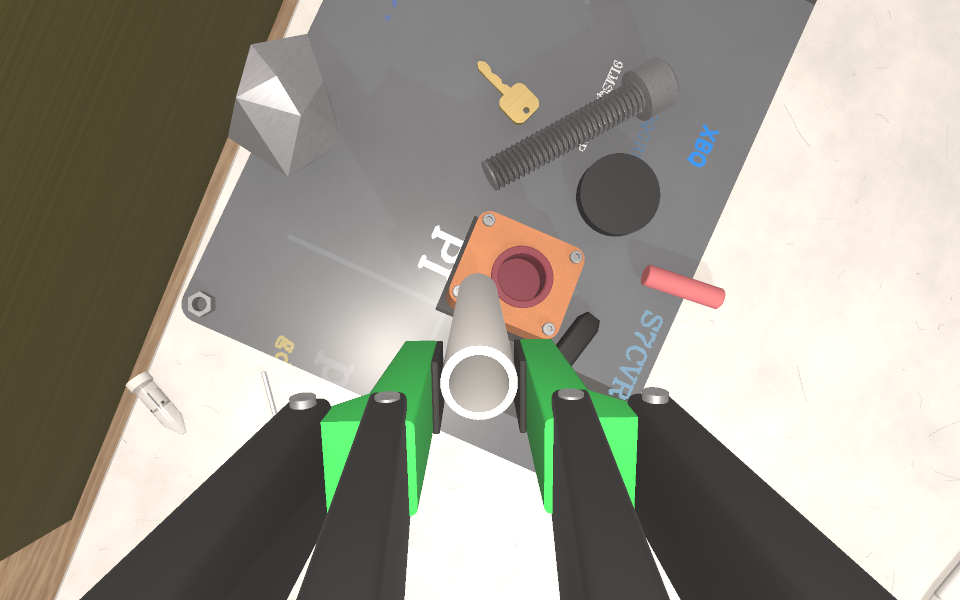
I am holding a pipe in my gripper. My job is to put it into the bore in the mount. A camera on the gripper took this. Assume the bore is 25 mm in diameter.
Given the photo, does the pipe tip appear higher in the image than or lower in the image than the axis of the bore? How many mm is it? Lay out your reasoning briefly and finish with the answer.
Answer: Leading end at (477, 292), bore at (522, 276)
Gap along the axis ≈ 4.7 mm
Pushed straight in, it lands at (476, 293)
Its miss has a component of 18.1 px down in the image
Scale that way ≈ 1.91 px/mm
Offset = 18.1 / 1.91 = 9.5 mm
Answer: 9.5 mm lower
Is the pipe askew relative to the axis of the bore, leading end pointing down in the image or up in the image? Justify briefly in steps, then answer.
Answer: Leading end at (477, 292)
50 mm back along its center line: (478, 312)
If it were straight, that would be at (491, 275)
The difference has a component of 37.0 px down in the image
At about 2.41 px/mm, that's 37.0 / 2.41 = 15.4 mm
Its tail end leans asin(15.4 / 50) = 18° that way, so its leading end points up in the image
Answer: Up
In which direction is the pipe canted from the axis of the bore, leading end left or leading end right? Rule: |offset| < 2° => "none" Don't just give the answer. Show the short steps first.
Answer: Leading end at (477, 292)
50 mm back along its center line: (478, 312)
If it were straight, that would be at (491, 275)
The difference has a component of 12.4 px left
At about 2.41 px/mm, that's 12.4 / 2.41 = 5.1 mm
Its tail end leans asin(5.1 / 50) = 6° that way, so its leading end points right
Answer: Right
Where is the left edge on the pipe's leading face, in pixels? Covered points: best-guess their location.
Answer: (458, 291)
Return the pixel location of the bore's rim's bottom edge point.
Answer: (523, 300)
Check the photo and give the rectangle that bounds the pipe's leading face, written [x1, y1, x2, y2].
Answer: [458, 273, 497, 311]
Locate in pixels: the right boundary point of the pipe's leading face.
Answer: (497, 293)
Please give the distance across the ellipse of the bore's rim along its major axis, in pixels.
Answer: 48
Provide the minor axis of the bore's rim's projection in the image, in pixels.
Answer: 46
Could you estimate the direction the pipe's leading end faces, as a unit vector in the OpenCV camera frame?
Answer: [-0.01, -0.18, 0.98]
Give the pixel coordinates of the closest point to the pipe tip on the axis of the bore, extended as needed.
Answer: (524, 274)
